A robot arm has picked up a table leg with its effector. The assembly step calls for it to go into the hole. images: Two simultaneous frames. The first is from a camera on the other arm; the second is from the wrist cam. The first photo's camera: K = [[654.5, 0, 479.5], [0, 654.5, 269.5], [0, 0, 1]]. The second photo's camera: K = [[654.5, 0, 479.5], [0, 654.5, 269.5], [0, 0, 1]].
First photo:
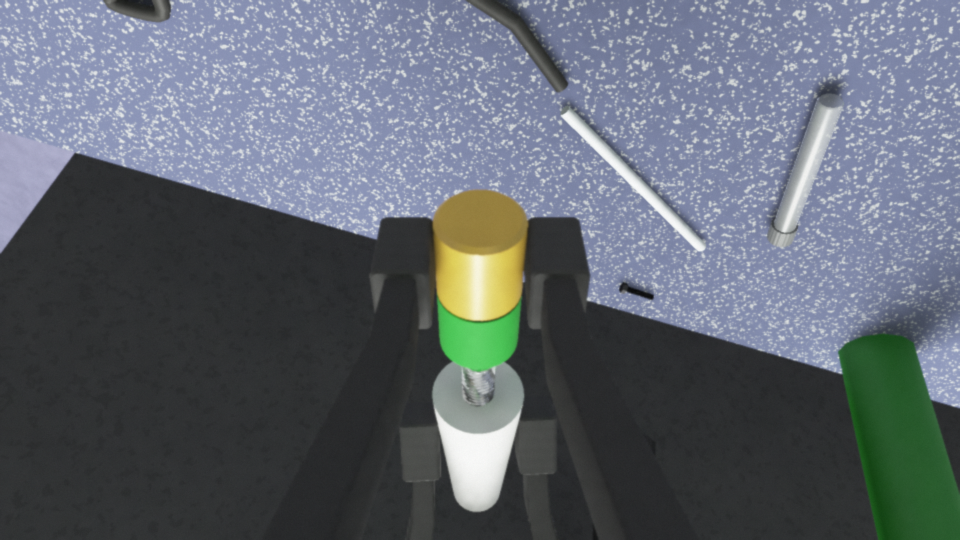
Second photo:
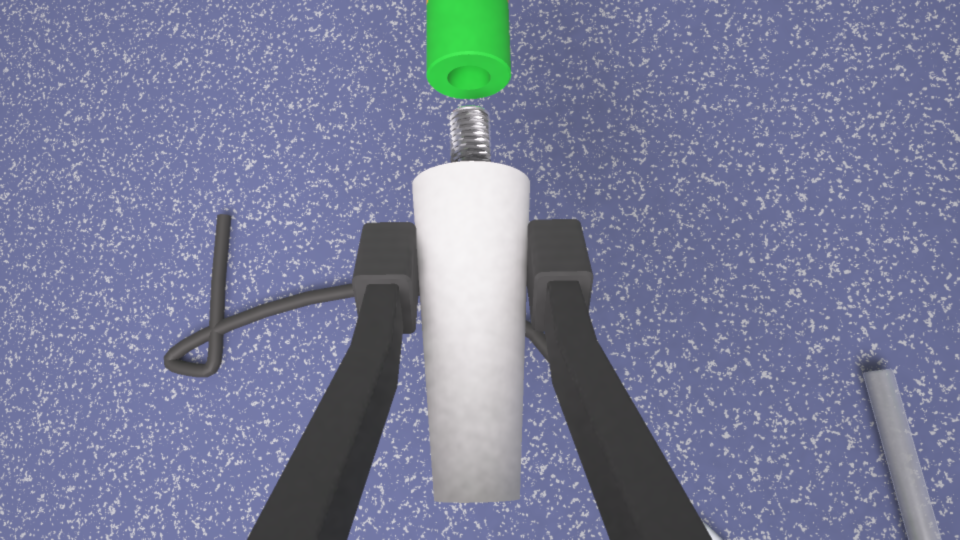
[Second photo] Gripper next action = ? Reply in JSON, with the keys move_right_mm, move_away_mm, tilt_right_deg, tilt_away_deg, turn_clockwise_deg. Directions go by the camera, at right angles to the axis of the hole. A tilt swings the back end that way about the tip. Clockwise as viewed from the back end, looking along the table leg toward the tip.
{"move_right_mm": -0.1, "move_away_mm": -0.2, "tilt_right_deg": 0, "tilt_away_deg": 0, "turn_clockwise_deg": 0}
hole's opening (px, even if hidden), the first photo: [478, 337]
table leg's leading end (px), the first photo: [478, 357]
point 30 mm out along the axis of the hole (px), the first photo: [477, 408]
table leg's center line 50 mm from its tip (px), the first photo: [477, 458]
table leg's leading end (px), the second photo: [469, 115]
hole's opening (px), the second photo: [468, 78]
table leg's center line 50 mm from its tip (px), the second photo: [474, 374]
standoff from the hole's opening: 8.0 mm
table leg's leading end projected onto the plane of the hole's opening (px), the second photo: [469, 78]
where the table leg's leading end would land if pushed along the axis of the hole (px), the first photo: [478, 336]
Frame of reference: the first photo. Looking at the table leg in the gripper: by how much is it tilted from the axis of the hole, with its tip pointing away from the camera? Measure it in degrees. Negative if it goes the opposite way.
0
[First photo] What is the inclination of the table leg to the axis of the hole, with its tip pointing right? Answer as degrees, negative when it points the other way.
0
